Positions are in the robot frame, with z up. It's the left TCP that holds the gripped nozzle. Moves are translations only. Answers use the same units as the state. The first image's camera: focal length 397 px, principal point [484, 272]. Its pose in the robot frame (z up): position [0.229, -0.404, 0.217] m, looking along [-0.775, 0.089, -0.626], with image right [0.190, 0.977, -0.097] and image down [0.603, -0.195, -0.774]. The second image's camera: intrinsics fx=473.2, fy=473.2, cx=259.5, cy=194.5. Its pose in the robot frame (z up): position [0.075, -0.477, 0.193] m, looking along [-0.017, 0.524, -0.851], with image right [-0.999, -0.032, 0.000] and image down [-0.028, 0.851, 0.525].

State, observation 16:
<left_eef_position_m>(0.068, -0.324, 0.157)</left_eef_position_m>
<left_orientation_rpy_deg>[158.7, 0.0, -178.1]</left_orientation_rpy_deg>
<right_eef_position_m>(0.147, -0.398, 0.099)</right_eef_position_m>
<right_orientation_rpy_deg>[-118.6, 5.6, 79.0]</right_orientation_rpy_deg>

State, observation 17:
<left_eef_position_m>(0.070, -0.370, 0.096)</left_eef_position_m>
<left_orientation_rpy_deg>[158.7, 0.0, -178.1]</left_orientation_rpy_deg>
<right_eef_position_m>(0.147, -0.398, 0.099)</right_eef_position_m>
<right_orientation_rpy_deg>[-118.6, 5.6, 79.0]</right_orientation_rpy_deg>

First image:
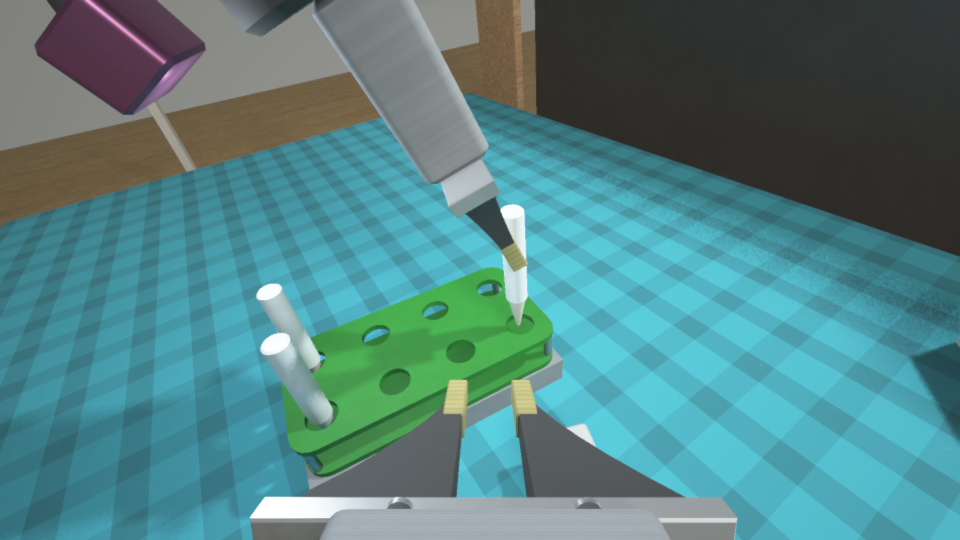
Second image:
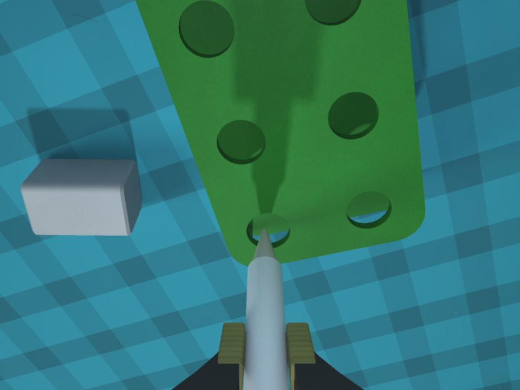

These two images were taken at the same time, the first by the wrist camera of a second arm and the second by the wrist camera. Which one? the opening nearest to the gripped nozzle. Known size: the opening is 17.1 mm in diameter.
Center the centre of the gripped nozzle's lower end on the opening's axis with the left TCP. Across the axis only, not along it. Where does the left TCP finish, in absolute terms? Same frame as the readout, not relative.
(0.068, -0.369, 0.096)
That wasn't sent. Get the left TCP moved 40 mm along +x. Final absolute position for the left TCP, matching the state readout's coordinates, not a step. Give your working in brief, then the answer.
Now at (0.070, -0.370, 0.096)
Move by (0.040, 0.000, 0.000)
x: 0.070 + 0.040 = 0.110
y: -0.370 + 0.000 = -0.370
z: 0.096 + 0.000 = 0.096
Final answer: (0.110, -0.370, 0.096)
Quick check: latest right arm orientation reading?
[-118.6, 5.6, 79.0]
